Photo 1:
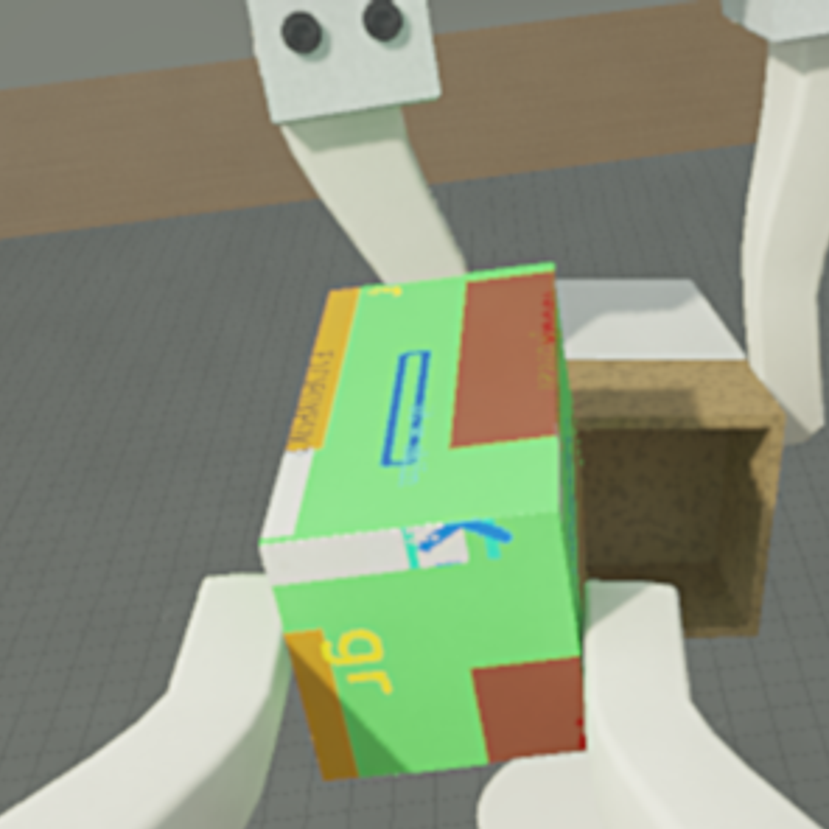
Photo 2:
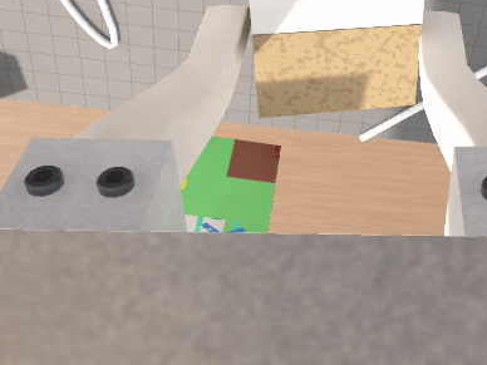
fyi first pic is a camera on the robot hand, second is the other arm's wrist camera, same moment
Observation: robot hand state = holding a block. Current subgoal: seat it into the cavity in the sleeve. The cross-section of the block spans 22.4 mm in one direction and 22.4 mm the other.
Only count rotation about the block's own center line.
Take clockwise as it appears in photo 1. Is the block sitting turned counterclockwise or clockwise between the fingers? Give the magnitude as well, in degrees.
9.1 degrees counterclockwise
